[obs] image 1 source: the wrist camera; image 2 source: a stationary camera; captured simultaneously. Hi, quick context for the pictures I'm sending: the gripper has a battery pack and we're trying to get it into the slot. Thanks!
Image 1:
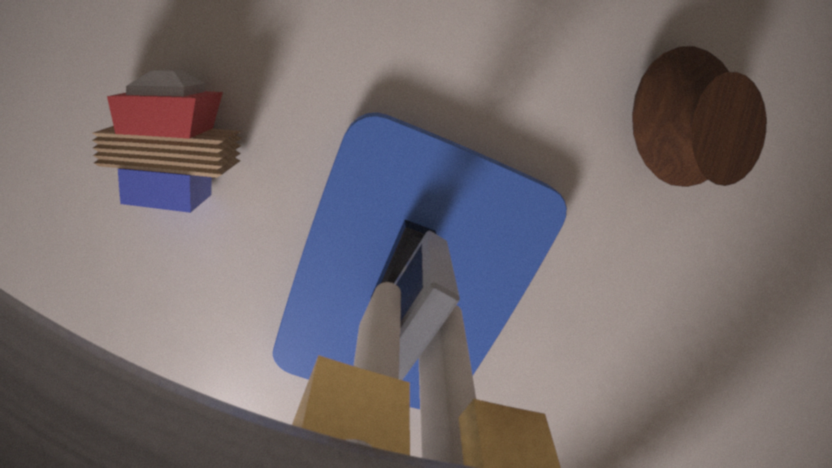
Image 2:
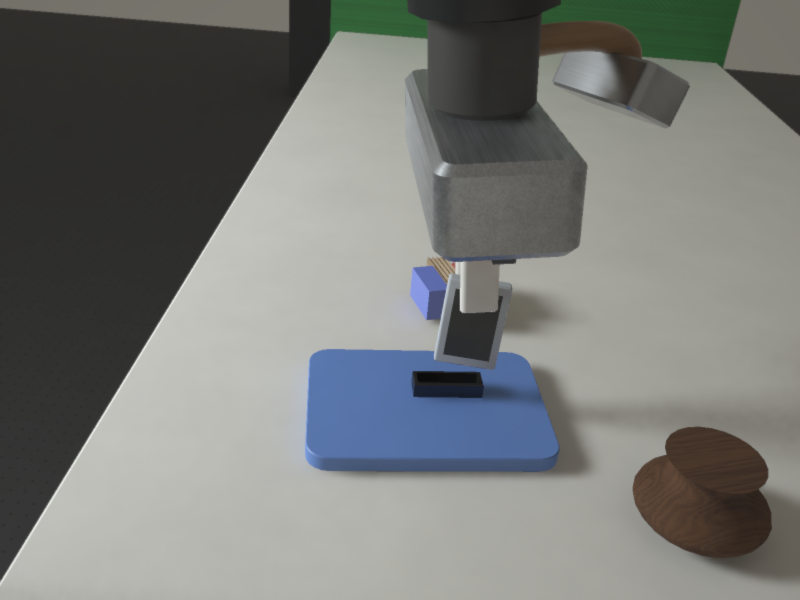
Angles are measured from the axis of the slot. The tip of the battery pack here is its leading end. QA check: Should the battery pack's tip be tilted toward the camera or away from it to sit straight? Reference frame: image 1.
The tip should be tilted 8° toward the camera.

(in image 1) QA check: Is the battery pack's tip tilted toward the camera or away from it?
The tip is tilted 8° away from the camera.
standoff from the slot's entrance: 10 mm
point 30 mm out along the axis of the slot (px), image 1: (406, 320)
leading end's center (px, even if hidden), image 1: (413, 273)
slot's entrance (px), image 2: (447, 377)
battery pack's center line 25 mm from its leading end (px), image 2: (472, 320)

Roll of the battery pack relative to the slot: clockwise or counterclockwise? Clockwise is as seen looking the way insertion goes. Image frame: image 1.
clockwise

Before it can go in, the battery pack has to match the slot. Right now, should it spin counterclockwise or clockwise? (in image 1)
counterclockwise
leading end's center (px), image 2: (464, 363)
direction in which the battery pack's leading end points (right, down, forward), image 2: [-0.15, 0.91, 0.38]
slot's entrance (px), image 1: (402, 275)
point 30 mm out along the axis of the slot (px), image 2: (453, 330)

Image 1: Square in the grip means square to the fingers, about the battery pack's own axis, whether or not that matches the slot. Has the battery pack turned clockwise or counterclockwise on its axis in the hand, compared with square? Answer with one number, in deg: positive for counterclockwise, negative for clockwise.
-8

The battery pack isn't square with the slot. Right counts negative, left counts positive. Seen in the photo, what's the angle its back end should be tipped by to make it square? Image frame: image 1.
-4°
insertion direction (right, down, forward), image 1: [-0.07, -0.39, 0.92]
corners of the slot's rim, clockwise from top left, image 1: (408, 233), (431, 242), (397, 312), (376, 306)
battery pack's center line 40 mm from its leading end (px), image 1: (412, 327)
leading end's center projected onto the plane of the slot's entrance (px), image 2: (461, 378)
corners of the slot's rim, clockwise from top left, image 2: (416, 372), (477, 373), (479, 383), (417, 382)

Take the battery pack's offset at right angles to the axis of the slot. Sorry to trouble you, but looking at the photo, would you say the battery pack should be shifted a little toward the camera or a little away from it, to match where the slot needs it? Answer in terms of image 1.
away

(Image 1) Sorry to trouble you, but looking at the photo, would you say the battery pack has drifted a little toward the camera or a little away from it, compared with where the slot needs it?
toward
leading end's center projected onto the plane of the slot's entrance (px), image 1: (412, 259)

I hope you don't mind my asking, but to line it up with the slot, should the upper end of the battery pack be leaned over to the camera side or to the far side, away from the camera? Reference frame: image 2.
Camera side
